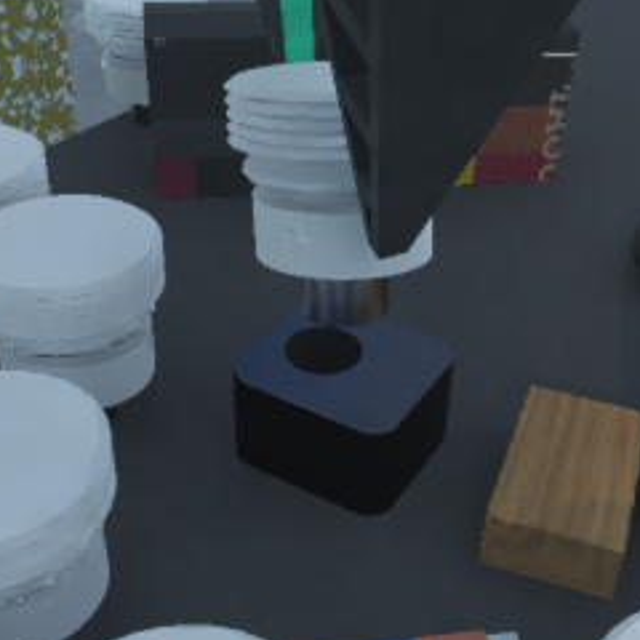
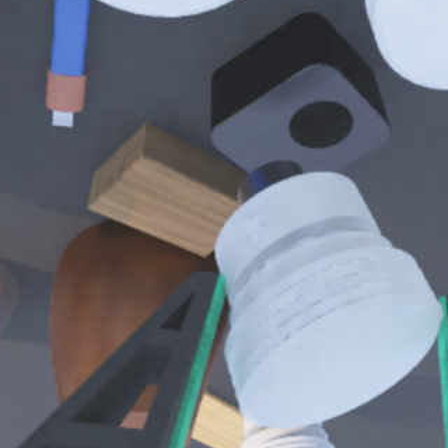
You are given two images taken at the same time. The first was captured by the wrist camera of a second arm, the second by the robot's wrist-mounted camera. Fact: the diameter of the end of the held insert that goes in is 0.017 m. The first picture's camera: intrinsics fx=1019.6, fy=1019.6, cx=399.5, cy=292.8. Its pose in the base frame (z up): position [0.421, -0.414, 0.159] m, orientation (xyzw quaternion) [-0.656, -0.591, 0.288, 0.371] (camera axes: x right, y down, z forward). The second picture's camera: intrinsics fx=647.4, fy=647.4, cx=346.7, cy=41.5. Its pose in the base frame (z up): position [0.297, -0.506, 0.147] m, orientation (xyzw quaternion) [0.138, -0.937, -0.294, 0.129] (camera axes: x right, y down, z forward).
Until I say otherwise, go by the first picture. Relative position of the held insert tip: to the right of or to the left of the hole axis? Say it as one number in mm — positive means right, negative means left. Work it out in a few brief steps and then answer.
Leading end at (346, 311), hole at (323, 349)
Gap along the axis ≈ 20.0 mm
Pushed straight in, it lands at (343, 390)
Its miss has a component of 21.0 px right
Scale that way ≈ 4.71 px/mm
Offset = 21.0 / 4.71 = 4.5 mm
Answer: 4.5
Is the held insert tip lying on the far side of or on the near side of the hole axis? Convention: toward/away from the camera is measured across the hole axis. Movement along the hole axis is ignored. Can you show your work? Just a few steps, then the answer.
The first picture: leading end at (346, 311), hole at (323, 349)
The second picture: leading end at (271, 185), hole at (321, 125)
Let g be the gap along the axis, d the offset away from the first picture's camera, and s the offset to the right in the first picture
s ≈ 4.4 mm
In the first picture it looks 7.6 mm out along the axis: 0.8 g + 0.61 d - 0.01 s = 7.6
In the second picture it looks -14.0 mm across the axis (right is positive): 0.85 d - 0.53 s = -14.0
Solving: g = 20.0 mm, d = -13.7 mm
Answer: Near side
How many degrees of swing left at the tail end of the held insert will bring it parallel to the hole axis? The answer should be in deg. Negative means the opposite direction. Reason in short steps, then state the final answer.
Leading end at (346, 311)
30 mm back along its center line: (341, 161)
If it were straight, that would be at (351, 175)
The difference has a component of 10.5 px left
At about 5.48 px/mm, that's 10.5 / 5.48 = 1.9 mm
Its tail end leans asin(1.9 / 30) = 4° that way, so its leading end points right
Answer: -4
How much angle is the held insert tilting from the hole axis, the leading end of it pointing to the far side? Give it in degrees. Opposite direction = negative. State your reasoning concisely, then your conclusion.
Leading end at (346, 311)
30 mm back along its center line: (341, 161)
If it were straight, that would be at (351, 175)
The difference has a component of 17.7 px to the far side
At about 2.51 px/mm, that's 17.7 / 2.51 = 7.1 mm
Its tail end leans asin(7.1 / 30) = 14° that way, so its leading end points to the near side
Answer: -14
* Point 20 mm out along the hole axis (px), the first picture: (325, 272)
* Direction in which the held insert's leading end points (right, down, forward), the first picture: [0.01, 0.94, 0.35]
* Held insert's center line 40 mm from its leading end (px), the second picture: (336, 339)
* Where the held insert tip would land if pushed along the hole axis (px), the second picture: (266, 126)
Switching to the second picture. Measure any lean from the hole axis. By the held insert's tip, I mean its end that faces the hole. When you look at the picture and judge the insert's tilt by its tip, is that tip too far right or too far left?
The tip is too far left.
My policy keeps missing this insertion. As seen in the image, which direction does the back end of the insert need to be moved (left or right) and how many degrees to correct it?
Left, 14 degrees
